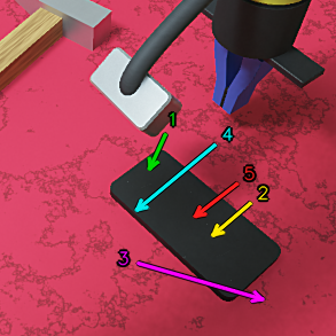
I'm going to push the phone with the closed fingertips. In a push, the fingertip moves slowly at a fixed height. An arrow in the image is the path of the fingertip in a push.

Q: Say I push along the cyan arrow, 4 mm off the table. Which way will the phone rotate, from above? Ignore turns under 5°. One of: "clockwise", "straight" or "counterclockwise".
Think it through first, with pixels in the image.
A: The push goes from (214, 145) to (137, 209).
In the image, it goes mostly left.
The center of mass is at (191, 219).
The push's line passes above the center of mass.
Pushing left, above the center of mass, turns it counterclockwise.
Answer: counterclockwise
